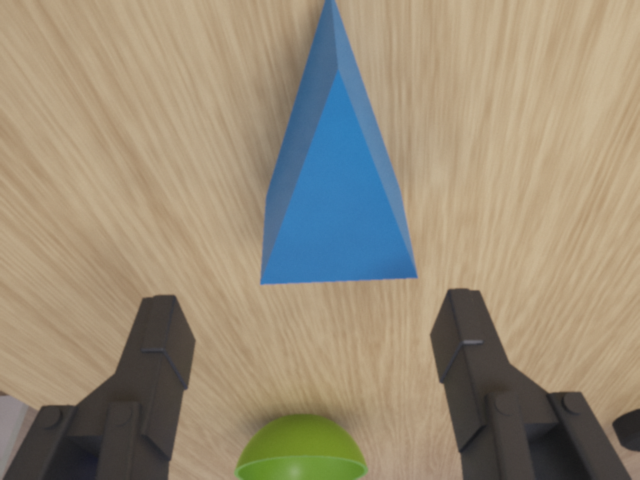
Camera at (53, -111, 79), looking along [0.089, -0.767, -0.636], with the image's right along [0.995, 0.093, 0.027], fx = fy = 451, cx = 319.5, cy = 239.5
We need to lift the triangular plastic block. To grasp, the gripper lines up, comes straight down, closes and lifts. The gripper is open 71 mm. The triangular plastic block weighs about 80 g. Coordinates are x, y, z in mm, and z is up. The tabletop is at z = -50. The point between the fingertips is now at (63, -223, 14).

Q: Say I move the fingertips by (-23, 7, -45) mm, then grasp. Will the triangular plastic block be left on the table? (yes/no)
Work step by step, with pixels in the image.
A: Open fingertips: (134, 186) and (349, 182)
Their height above the table: 19 mm
Way in: a finger hits the triangular plastic block at (359, 206).
Answer: yes

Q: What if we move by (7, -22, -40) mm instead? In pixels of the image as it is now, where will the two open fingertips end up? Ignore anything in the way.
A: (230, 254) and (417, 250)

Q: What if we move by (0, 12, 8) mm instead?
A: (175, 322) and (457, 315)

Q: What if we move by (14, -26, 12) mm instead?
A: (239, 395) and (465, 389)

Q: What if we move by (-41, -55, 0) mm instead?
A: (92, 391) and (285, 386)

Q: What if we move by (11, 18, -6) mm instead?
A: (225, 265) and (494, 259)

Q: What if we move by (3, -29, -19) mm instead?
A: (213, 312) and (410, 308)
